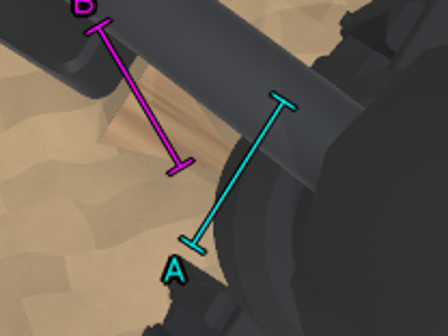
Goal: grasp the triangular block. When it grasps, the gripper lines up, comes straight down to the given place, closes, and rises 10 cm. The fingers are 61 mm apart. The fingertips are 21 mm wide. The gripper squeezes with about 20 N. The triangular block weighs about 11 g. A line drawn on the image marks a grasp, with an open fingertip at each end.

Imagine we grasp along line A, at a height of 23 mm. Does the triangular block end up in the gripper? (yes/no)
no
